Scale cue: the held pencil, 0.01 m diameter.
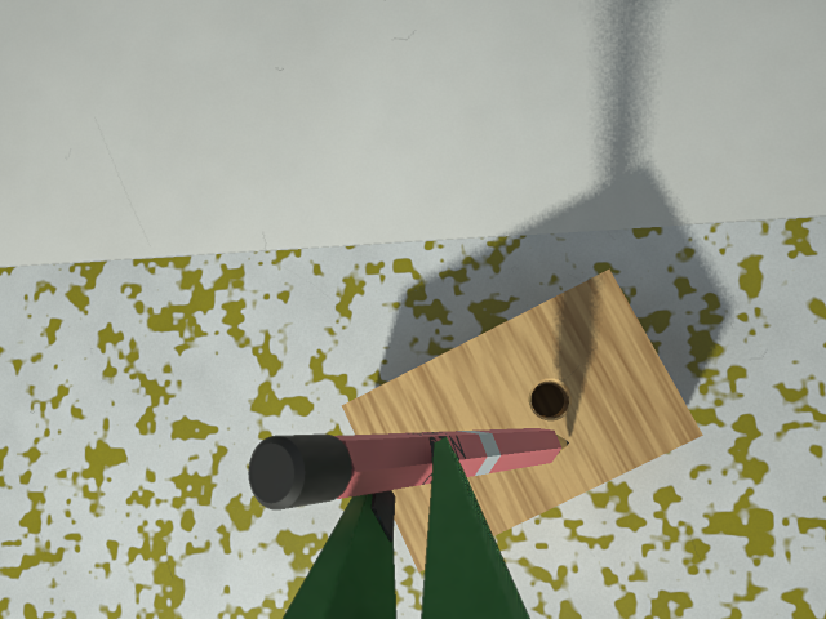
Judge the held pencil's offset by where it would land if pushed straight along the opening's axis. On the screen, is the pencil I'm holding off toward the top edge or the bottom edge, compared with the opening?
bottom
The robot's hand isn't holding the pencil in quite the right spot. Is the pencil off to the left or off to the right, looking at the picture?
It's off to the right.
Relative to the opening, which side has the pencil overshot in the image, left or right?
Right
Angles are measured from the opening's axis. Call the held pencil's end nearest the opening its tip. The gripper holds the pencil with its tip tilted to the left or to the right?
The tip is tilted to the right.
